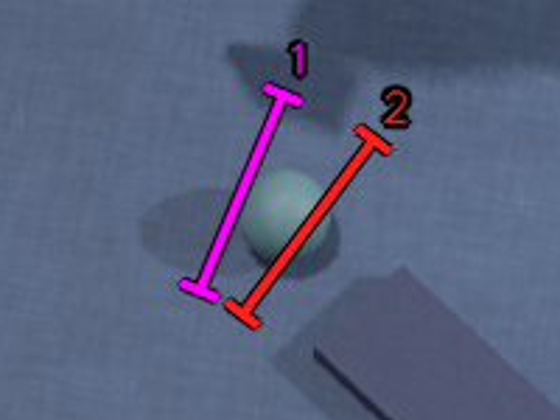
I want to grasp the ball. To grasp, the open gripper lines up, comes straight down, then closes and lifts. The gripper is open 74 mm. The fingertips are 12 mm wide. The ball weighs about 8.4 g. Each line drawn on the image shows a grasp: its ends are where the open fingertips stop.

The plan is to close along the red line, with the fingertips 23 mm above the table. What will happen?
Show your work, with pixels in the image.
Open fingertips: (242, 314) and (373, 139)
Way in: clear.
The fingers overlap it by 6 mm from their tips.
They meet a corner or a slope.
That's too steep for friction to hold.
Answer: It slips out of the fingers as they lift.
